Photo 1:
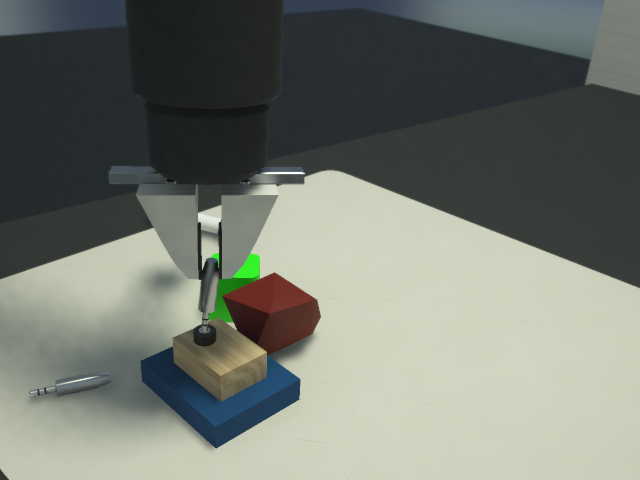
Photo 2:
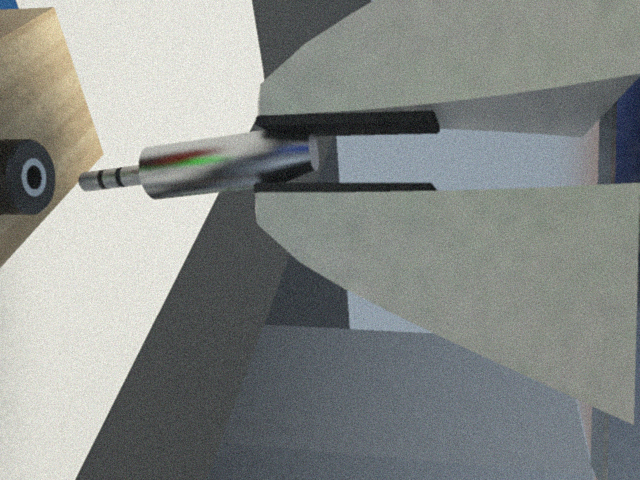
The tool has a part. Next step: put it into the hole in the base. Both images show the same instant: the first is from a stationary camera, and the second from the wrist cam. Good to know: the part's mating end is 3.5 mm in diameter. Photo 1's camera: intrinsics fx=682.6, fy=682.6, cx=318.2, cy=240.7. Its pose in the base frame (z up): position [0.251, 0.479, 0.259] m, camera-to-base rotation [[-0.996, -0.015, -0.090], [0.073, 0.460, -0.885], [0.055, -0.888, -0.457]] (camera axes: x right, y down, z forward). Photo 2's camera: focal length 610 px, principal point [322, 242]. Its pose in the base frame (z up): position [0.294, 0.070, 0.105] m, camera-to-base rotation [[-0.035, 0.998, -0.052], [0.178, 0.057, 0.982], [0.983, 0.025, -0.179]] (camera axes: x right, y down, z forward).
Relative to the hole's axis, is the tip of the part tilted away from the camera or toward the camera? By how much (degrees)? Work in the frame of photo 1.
toward, 4°

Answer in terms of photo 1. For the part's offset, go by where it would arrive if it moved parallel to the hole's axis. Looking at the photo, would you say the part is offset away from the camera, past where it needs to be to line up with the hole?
No

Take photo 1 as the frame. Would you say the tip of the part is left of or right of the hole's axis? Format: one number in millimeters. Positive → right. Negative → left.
-0.3

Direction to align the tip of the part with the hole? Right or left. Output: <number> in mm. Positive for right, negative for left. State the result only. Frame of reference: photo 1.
0.3

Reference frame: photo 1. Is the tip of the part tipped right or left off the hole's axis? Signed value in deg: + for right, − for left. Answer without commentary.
-7

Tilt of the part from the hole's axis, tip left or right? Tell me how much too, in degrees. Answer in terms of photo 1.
left, 7°
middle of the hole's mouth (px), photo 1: [204, 330]
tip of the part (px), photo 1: [204, 331]
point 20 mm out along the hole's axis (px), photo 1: [203, 299]
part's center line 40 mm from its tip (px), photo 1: [211, 265]
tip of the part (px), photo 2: [82, 182]
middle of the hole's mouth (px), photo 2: [34, 177]
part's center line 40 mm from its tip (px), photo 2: [296, 154]
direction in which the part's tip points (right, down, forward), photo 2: [-0.96, 0.09, 0.25]
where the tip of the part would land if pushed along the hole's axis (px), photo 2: [60, 182]
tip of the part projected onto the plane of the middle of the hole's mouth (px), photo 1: [204, 337]
